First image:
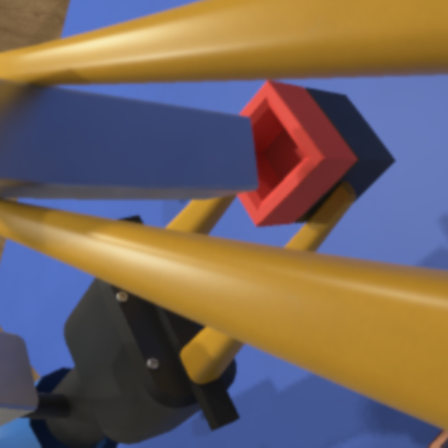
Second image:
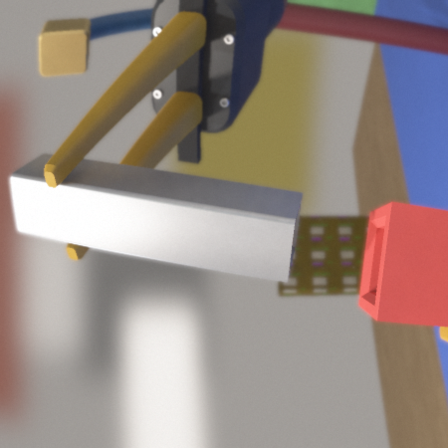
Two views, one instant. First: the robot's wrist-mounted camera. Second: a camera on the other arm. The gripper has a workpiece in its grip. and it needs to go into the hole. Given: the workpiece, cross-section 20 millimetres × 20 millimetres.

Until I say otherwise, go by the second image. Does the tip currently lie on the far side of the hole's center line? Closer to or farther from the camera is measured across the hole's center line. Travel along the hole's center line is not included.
Yes

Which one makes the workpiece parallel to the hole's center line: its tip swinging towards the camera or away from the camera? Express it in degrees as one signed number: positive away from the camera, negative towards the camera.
3

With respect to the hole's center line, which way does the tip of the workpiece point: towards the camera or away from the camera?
Towards

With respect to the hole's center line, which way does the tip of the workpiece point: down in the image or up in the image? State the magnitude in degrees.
Down, 1°

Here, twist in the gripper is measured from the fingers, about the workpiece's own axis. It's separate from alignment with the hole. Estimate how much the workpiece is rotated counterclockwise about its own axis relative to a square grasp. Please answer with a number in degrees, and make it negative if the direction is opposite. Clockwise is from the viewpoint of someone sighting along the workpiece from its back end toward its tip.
14

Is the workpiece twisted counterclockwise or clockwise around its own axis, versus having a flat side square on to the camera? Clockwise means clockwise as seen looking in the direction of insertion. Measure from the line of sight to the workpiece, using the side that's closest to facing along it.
Clockwise

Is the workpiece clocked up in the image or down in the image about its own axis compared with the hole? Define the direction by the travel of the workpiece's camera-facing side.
Down
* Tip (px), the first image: (224, 159)
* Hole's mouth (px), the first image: (262, 153)
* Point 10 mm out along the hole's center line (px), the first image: (243, 152)
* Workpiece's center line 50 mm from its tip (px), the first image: (93, 149)
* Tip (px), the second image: (295, 236)
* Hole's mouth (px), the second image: (372, 259)
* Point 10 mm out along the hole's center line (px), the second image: (338, 255)
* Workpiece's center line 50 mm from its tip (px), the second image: (135, 209)
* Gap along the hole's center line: 23.0 mm
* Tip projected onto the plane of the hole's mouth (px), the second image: (373, 246)
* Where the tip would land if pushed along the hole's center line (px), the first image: (271, 160)
